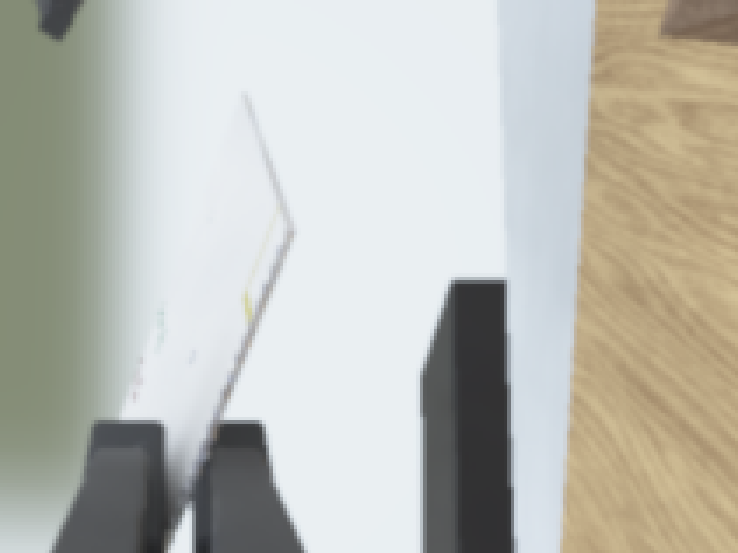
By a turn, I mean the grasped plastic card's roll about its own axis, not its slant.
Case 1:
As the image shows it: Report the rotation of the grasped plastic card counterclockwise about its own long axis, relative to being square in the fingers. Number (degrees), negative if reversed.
-19.9
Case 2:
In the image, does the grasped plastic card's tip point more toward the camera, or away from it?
Away
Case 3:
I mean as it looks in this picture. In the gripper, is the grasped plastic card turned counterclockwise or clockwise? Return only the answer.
Clockwise
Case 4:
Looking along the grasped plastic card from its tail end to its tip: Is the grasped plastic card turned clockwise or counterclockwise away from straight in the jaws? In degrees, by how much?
19.9° clockwise
